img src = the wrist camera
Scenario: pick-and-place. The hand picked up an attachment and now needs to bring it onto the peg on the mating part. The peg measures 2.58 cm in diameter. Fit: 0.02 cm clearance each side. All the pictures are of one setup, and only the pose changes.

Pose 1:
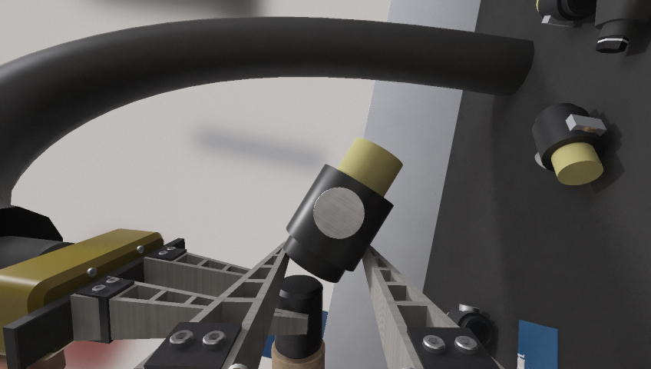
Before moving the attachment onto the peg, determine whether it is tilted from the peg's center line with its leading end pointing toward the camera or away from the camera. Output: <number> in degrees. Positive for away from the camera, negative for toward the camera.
-7

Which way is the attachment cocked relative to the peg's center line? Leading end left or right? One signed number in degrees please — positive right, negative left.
-31
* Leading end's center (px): x=310, y=263
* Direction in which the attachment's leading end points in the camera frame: [-0.52, 0.85, -0.01]

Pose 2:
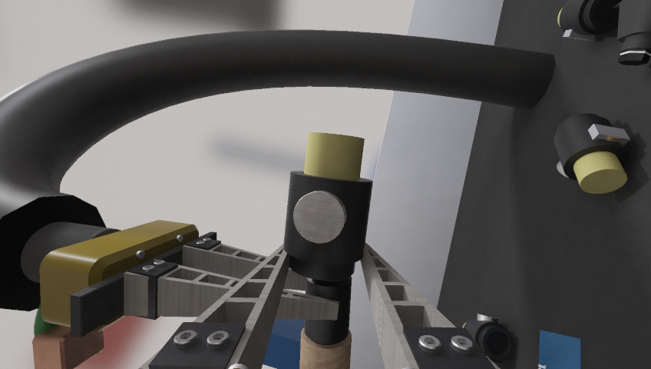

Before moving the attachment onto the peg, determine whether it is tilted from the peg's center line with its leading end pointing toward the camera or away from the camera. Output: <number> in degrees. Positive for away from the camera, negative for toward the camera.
0

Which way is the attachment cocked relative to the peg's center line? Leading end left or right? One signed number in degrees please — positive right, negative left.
-4
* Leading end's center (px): x=321, y=266
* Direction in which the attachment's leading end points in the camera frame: [-0.11, 0.99, 0.11]

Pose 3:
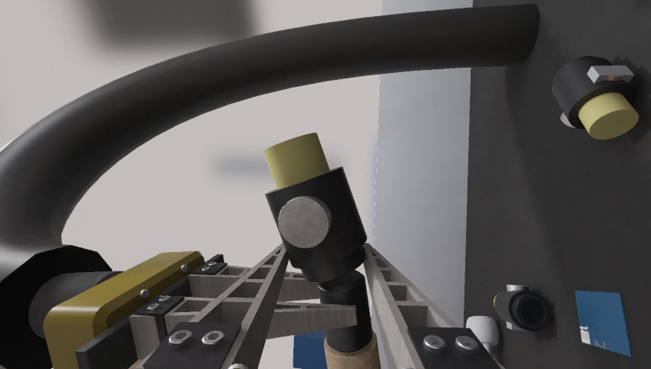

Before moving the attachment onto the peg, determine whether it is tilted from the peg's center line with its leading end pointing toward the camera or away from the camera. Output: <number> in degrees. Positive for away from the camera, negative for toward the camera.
-2

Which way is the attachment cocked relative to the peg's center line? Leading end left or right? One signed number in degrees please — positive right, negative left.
11
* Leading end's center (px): x=335, y=266
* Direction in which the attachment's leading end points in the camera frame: [0.33, 0.94, 0.09]

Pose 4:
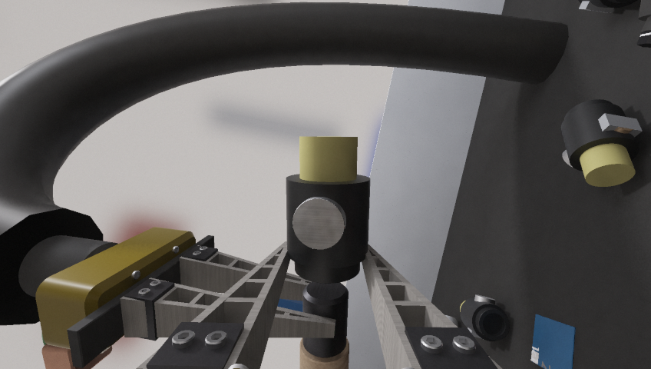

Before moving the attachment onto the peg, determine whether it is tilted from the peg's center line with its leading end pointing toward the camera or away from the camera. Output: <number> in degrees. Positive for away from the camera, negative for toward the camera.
-3

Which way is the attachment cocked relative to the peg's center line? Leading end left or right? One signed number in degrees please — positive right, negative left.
1
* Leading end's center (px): x=327, y=268
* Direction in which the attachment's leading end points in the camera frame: [-0.01, 0.98, 0.18]

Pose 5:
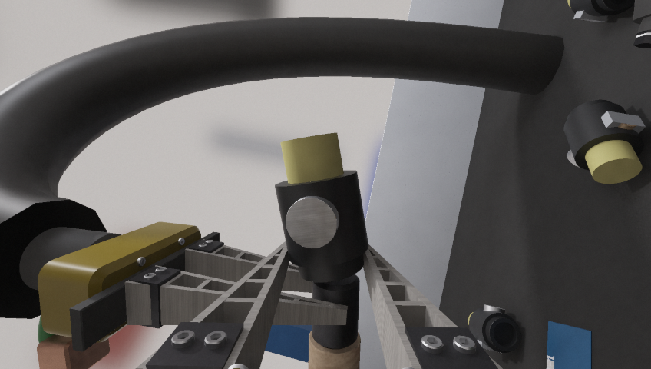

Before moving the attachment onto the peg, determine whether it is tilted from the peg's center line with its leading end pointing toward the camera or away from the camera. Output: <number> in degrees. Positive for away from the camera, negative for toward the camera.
0

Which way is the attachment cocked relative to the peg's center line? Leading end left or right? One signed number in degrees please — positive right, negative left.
11
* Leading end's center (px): x=331, y=267
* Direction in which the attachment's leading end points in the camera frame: [0.17, 0.98, 0.14]

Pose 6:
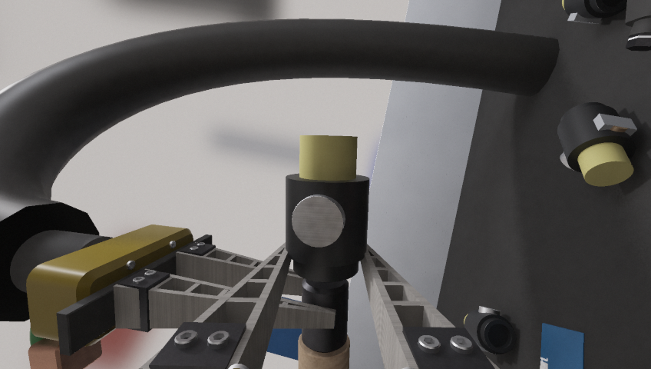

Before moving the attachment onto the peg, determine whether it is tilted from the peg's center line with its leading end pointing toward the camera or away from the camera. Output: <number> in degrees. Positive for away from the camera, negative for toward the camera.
0

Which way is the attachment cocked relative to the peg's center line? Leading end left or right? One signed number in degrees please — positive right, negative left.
0
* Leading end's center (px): x=325, y=267
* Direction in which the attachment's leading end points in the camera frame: [-0.02, 0.99, 0.15]

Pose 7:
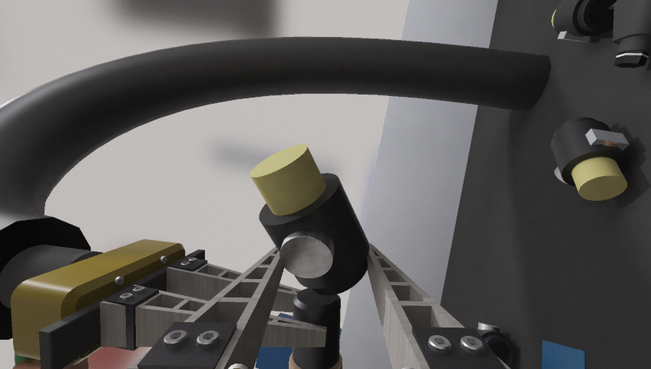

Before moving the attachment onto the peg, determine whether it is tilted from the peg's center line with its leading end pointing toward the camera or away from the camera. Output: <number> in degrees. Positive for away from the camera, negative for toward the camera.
20

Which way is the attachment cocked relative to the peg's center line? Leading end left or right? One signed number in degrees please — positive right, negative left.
25
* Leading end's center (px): x=338, y=270
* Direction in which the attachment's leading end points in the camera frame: [0.41, 0.82, 0.40]

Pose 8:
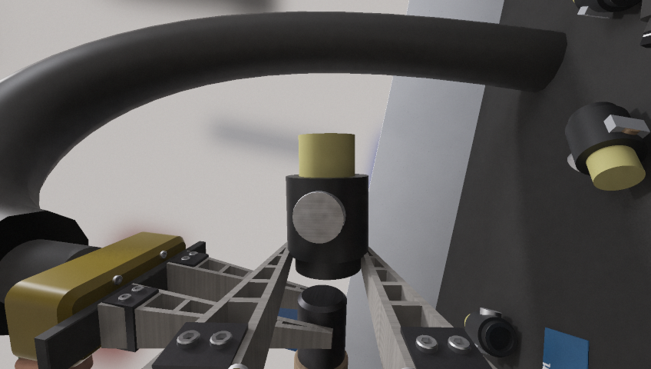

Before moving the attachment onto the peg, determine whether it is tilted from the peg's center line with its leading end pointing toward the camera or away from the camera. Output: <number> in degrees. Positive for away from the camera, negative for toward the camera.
-4

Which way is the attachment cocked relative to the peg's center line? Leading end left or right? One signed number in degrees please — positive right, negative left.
2
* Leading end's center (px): x=328, y=267
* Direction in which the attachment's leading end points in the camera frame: [0.01, 0.99, 0.11]
